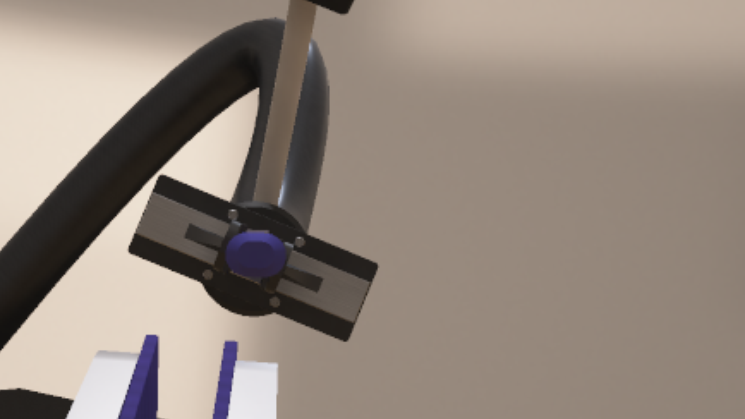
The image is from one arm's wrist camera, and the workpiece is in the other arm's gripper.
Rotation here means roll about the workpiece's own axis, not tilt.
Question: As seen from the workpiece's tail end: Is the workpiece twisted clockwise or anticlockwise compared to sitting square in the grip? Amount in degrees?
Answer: 20 degrees clockwise

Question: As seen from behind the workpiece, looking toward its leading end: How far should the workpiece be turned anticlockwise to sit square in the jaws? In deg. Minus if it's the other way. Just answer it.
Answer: +20

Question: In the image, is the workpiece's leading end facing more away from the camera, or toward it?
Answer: Toward
